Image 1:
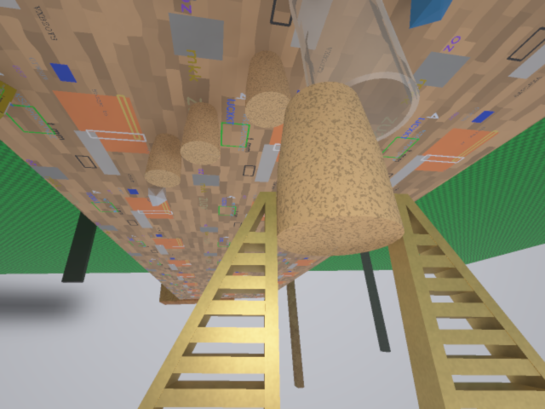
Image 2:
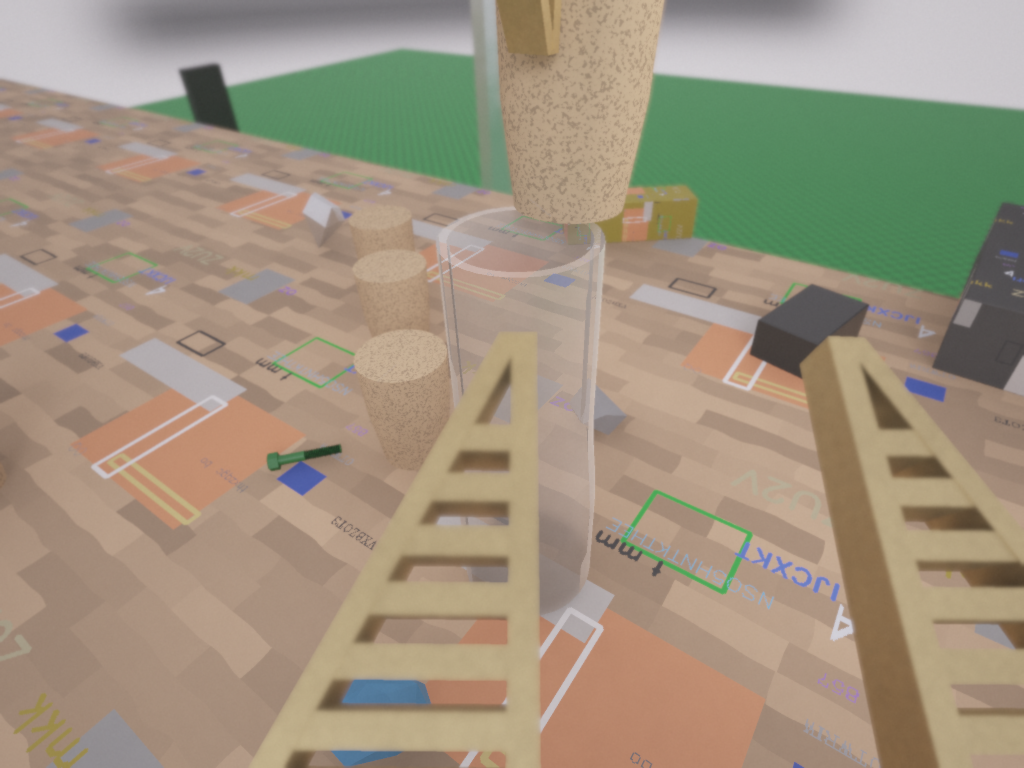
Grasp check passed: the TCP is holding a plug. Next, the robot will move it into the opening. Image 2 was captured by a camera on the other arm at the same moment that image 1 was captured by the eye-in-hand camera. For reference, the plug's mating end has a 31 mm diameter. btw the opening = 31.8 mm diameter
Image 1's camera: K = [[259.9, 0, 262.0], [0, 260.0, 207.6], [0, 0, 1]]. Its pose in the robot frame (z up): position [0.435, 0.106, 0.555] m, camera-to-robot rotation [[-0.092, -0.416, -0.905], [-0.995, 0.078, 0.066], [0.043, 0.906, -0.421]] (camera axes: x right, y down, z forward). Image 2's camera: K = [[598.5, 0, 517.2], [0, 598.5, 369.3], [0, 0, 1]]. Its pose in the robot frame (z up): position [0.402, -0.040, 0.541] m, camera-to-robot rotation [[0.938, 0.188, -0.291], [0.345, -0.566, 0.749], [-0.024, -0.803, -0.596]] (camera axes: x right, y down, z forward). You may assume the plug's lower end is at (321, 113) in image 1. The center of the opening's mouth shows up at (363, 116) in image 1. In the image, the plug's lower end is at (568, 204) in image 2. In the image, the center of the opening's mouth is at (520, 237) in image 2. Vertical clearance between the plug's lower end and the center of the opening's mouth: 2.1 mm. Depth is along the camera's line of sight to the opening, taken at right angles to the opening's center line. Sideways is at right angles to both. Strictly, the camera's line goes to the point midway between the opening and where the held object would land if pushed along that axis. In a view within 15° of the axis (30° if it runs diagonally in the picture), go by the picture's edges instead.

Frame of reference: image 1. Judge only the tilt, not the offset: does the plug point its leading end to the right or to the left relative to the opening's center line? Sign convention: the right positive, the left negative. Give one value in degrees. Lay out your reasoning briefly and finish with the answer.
Leading end at (321, 113)
30 mm back along its center line: (330, 189)
If it were straight, that would be at (335, 189)
The difference has a component of 4.6 px to the left
At about 3.51 px/mm, that's 4.6 / 3.51 = 1.3 mm
Its tail end leans asin(1.3 / 30) = 2° that way, so its leading end points to the right
Answer: 2

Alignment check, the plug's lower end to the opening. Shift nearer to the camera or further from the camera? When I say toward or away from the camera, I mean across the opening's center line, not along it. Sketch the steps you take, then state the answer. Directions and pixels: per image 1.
Image 1: leading end at (321, 113), opening at (363, 116)
Image 2: leading end at (568, 204), opening at (520, 237)
Let g be the gap along the axis, d the offset away from image 1's camera, and s the offset to the right in image 1
s ≈ -13.3 mm
In image 1 it looks -6.0 mm out along the axis: 0.77 g + 0.64 d + 0.05 s = -6.0
In image 2 it looks 11.2 mm across the axis (right is positive): -1.0 d - 0.03 s = 11.2
Solving: g = 2.0 mm, d = -10.8 mm
Answer: further

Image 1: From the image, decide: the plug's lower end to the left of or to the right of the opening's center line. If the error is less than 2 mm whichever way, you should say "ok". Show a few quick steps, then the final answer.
Leading end at (321, 113), opening at (363, 116)
Gap along the axis ≈ 2.1 mm
Pushed straight in, it lands at (320, 108)
Its miss has a component of 40.3 px to the left
Scale that way ≈ 3.02 px/mm
Offset = 40.3 / 3.02 = 13.3 mm
Answer: left

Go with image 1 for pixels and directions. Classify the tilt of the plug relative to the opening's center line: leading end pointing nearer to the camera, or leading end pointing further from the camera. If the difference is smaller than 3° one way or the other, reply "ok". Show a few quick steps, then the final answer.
If it were straight, the plug would be seen about 47° from end-on
It's seen about 46° from end-on
Its tail end leans 47 - 46 = 1° nearer to the camera, so its leading end points further from the camera
Answer: ok
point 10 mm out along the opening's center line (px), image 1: (369, 138)
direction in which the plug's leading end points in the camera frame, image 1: [0.01, -0.90, 0.43]
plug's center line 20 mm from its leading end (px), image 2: (573, 111)
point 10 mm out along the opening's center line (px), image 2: (519, 192)
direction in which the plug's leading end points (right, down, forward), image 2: [0.00, 0.83, 0.56]
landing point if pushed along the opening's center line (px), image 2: (568, 213)

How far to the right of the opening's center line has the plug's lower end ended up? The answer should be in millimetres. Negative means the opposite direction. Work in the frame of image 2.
10.6

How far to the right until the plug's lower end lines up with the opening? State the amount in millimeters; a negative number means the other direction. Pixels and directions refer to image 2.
-10.6

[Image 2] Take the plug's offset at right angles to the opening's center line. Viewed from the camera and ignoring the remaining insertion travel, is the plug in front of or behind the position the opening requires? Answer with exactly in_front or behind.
behind

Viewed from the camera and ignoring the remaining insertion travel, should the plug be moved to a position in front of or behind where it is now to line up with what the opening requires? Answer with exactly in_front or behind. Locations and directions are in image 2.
in_front
